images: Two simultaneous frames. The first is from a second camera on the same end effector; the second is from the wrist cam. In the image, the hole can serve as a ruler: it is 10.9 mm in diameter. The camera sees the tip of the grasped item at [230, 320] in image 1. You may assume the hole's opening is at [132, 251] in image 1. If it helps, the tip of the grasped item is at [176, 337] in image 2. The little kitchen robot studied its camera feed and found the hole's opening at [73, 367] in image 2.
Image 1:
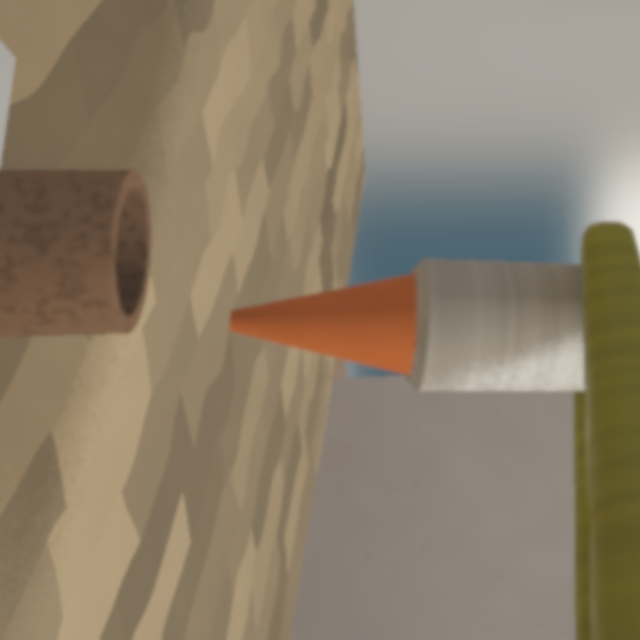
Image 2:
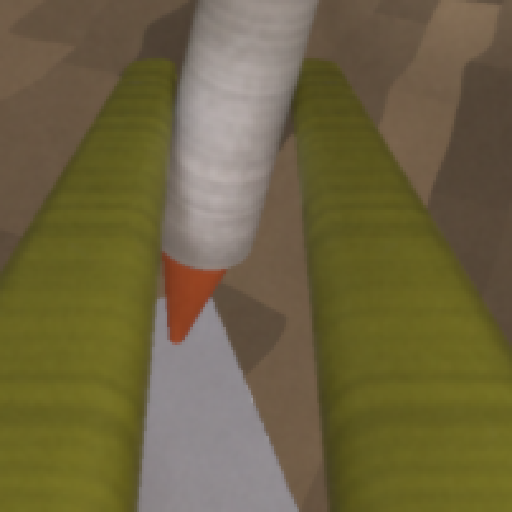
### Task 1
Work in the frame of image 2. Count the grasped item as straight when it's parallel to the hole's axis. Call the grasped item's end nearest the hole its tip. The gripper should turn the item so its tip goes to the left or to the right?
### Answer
So the tip goes to the right.

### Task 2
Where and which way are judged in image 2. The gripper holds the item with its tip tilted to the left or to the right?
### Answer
The tip is tilted to the left.

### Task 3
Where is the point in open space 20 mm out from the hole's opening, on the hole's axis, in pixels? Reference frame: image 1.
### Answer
[376, 248]

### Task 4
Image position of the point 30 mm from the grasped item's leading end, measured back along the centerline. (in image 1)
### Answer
[538, 326]

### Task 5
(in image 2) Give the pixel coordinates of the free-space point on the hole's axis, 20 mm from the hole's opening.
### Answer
[79, 248]

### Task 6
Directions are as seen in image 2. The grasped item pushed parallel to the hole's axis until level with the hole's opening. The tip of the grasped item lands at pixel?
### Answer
[172, 373]

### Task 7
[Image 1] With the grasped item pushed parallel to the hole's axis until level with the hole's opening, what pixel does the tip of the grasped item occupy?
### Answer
[159, 322]

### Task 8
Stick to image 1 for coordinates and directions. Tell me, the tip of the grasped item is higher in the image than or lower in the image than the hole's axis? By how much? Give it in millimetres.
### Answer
Lower, 6.3 mm
